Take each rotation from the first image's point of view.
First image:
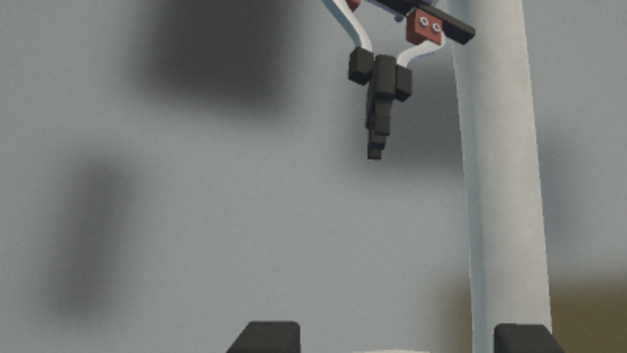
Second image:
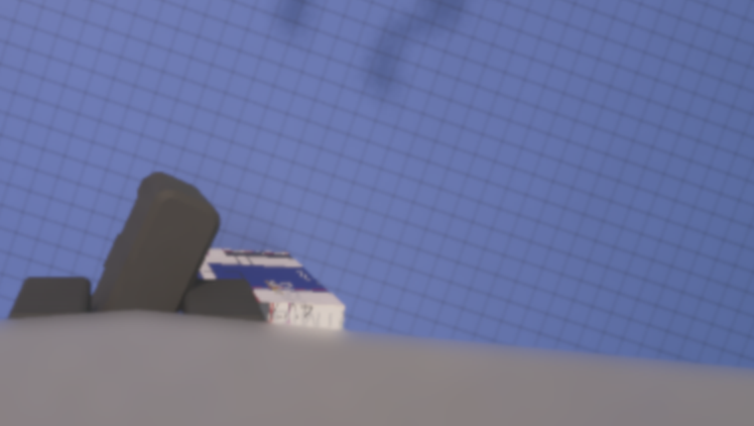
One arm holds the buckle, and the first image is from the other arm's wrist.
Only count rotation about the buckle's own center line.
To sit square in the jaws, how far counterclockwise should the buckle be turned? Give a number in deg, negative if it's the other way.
-24
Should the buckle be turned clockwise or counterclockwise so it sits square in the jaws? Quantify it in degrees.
Clockwise, 24°
